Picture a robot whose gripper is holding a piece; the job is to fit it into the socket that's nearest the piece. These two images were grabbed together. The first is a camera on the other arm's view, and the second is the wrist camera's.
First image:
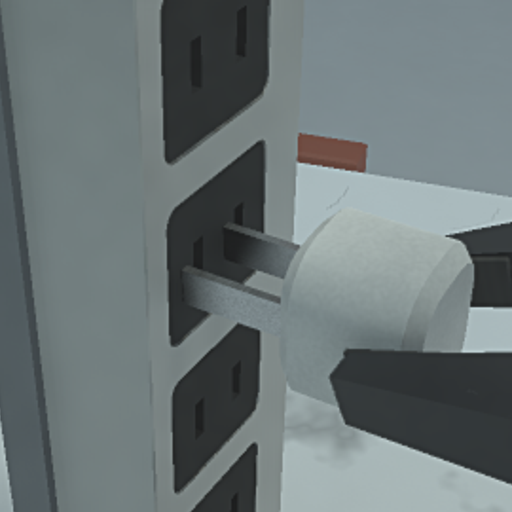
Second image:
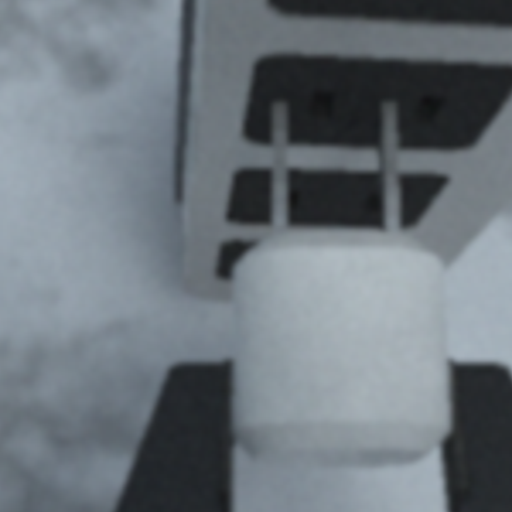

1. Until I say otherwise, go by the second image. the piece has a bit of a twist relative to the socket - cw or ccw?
ccw

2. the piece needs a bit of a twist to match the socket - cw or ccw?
cw

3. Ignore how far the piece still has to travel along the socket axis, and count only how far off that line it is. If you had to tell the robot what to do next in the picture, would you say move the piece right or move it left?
I'd say move it right.
